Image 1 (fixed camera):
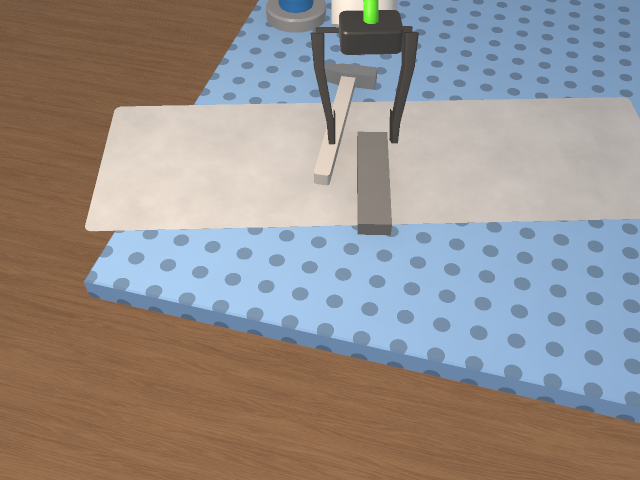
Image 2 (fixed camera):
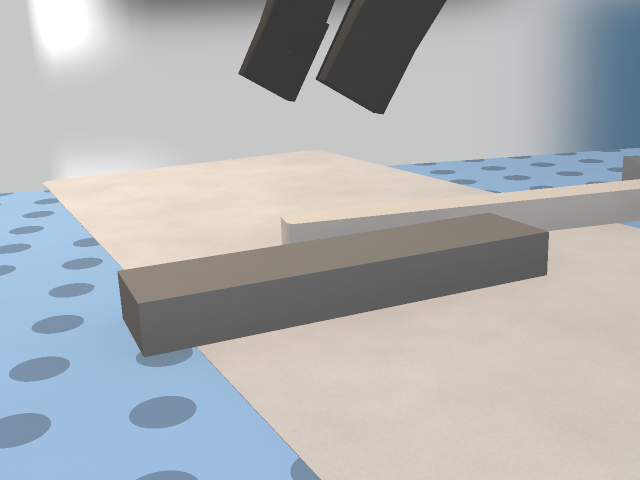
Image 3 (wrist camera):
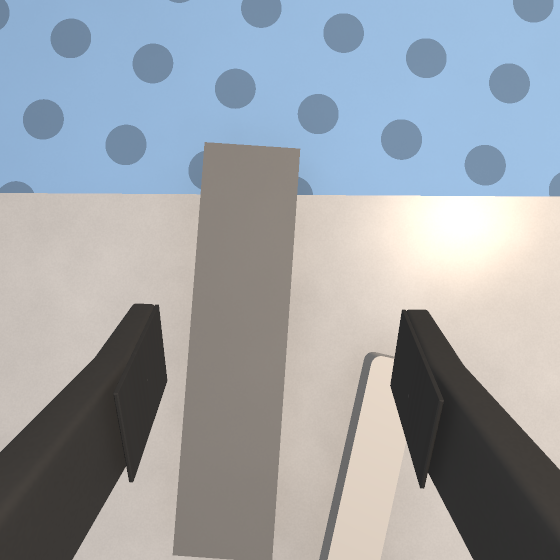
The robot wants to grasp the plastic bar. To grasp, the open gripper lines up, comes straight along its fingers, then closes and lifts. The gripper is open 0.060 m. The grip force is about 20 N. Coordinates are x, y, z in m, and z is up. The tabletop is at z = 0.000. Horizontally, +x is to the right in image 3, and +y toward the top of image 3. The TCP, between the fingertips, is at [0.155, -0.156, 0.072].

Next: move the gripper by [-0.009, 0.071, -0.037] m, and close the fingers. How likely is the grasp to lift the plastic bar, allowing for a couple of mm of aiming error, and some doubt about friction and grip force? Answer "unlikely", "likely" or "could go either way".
unlikely

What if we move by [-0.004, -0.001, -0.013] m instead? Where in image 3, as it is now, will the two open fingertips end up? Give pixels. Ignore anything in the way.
[159, 343] and [370, 347]

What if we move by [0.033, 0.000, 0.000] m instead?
[290, 344] and [522, 348]

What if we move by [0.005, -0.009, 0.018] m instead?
[168, 390] and [439, 396]
